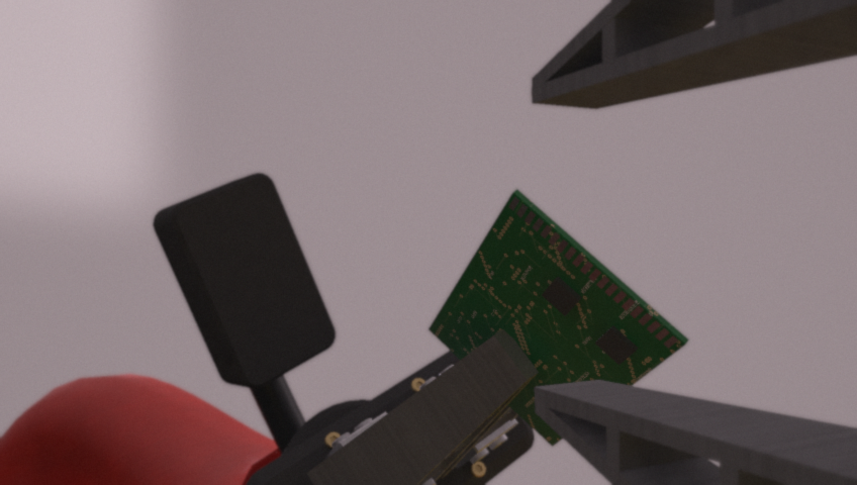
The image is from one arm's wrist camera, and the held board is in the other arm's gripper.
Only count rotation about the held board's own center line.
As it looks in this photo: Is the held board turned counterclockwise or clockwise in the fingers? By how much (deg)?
Counterclockwise, 11°
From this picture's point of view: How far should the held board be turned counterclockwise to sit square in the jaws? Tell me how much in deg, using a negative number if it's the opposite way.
-11
